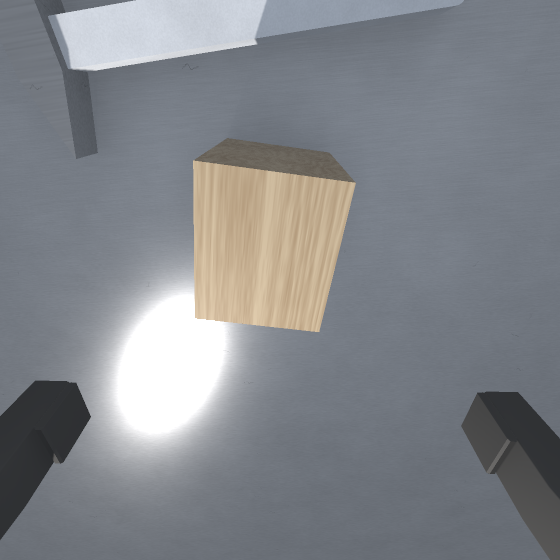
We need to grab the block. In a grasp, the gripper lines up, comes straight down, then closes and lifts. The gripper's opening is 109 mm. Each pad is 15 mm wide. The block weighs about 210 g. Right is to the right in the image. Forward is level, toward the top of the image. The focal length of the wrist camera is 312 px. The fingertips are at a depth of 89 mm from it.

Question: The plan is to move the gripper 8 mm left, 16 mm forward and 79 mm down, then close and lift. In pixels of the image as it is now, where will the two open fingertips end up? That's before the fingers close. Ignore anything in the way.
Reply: (150, 239) and (377, 245)

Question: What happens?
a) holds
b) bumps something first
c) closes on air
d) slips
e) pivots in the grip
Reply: a
